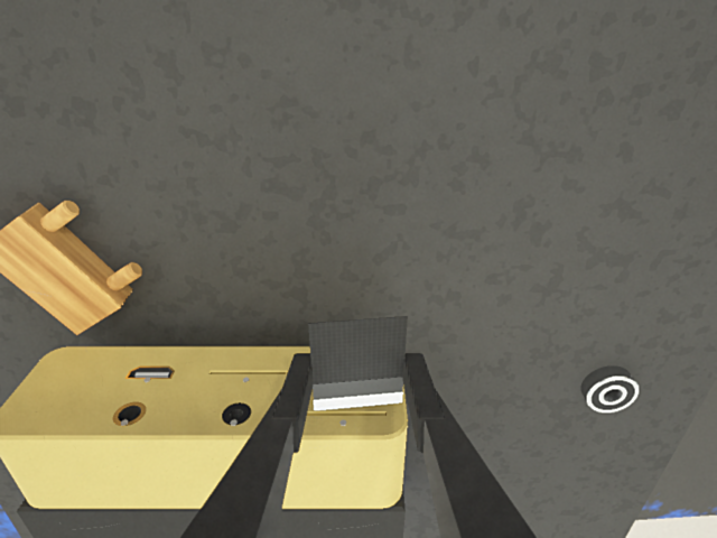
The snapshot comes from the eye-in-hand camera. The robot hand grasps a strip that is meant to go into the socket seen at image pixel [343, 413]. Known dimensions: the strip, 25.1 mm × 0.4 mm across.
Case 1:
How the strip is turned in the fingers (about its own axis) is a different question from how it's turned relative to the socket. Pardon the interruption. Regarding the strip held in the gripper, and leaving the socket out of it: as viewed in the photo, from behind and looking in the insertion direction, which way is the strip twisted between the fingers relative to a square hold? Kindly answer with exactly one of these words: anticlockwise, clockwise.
anticlockwise
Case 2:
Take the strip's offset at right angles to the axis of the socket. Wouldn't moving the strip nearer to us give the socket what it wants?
No
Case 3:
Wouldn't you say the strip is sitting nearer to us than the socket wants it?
Yes
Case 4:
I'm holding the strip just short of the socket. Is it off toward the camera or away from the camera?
It's off toward the camera.
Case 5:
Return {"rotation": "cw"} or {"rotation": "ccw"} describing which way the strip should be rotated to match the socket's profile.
{"rotation": "cw"}
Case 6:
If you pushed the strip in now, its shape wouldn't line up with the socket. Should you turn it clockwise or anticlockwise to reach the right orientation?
Turn it clockwise.
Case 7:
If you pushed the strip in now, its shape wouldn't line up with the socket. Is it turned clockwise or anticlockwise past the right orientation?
It's turned anticlockwise past it.
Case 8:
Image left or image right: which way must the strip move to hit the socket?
Image left
